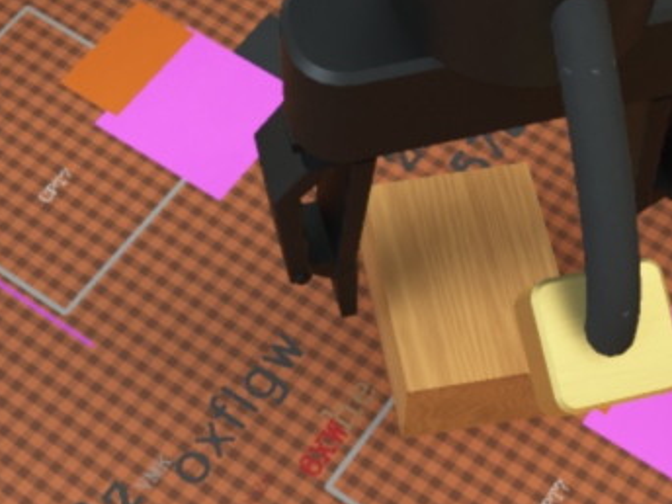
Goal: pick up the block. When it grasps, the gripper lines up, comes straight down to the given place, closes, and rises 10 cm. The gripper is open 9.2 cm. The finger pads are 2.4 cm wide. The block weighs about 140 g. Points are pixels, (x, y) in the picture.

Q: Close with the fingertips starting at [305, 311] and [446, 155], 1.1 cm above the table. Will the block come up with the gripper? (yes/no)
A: no
